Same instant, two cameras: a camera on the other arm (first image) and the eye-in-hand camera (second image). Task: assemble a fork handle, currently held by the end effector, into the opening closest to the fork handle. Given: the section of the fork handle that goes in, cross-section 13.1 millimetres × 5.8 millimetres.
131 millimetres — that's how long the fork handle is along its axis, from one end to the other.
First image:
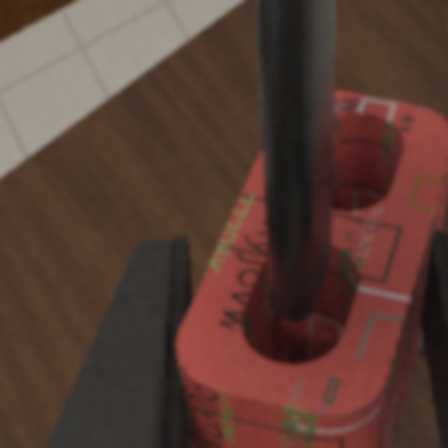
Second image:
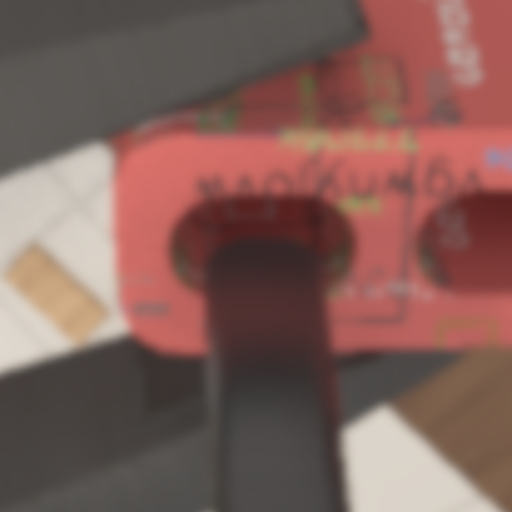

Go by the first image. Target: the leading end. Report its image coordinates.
[301, 298]
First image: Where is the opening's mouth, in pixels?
[301, 299]
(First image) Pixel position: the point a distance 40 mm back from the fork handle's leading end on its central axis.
[298, 54]
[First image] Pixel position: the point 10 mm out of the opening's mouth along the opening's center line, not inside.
[300, 249]
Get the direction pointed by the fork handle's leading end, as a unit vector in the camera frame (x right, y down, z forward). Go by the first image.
[0.01, 0.66, 0.75]
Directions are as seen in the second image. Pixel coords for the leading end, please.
[262, 249]
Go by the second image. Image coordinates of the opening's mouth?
[262, 248]
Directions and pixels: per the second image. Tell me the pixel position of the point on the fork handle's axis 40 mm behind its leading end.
[279, 482]
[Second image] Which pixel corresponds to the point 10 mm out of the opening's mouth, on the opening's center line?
[266, 301]
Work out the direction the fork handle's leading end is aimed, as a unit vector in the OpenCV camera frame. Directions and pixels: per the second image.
[-0.04, -0.71, 0.70]
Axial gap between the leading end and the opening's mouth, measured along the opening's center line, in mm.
0.2 mm
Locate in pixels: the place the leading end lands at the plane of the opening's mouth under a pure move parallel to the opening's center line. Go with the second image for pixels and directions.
[262, 248]
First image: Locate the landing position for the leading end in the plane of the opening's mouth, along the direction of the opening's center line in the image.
[301, 299]
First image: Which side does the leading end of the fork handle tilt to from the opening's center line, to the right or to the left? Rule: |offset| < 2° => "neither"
neither
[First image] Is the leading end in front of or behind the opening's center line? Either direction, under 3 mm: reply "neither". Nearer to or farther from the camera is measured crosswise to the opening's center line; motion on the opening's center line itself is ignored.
neither
